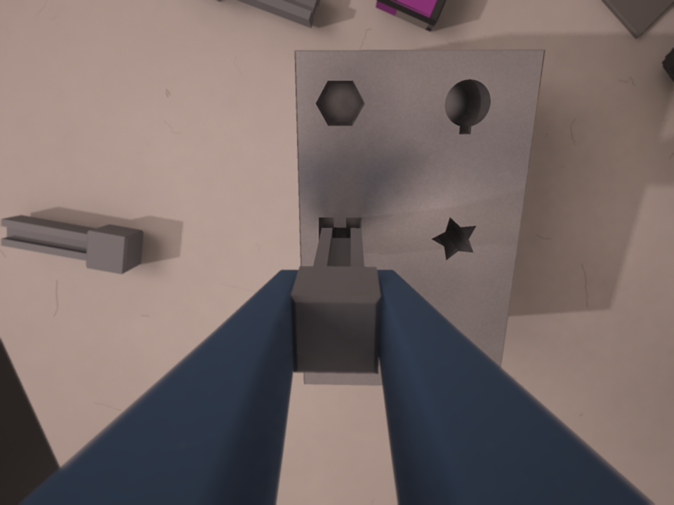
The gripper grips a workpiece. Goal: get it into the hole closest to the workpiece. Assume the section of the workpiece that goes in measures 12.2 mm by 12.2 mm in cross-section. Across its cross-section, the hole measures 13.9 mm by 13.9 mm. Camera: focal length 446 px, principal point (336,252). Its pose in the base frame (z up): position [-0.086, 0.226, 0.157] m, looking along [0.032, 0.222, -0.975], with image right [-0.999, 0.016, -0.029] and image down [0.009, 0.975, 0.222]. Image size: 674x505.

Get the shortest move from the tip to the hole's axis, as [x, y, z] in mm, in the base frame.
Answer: [0.6, -0.5, 0.1]

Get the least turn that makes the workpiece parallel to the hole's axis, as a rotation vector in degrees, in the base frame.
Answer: [0, 0, 0]

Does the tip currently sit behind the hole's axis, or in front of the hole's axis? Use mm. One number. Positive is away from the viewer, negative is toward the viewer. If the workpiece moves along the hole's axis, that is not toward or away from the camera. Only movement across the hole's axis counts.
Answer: 0

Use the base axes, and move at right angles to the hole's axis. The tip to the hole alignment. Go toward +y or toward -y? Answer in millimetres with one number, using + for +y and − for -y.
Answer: -1

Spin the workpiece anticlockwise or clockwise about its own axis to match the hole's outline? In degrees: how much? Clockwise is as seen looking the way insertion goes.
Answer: 0°

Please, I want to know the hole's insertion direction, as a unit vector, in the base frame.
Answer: [0.00, -0.11, -0.99]
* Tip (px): (341,246)
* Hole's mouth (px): (340,238)
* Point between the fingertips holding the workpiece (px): (337,288)
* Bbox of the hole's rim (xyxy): [318, 217, 361, 258]
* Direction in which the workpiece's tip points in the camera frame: [0.03, -0.32, 0.95]
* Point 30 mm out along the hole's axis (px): (337,271)
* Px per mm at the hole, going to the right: 3.1
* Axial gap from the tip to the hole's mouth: 7 mm
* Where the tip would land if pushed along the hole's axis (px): (341,239)
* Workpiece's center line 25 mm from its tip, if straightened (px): (339,276)
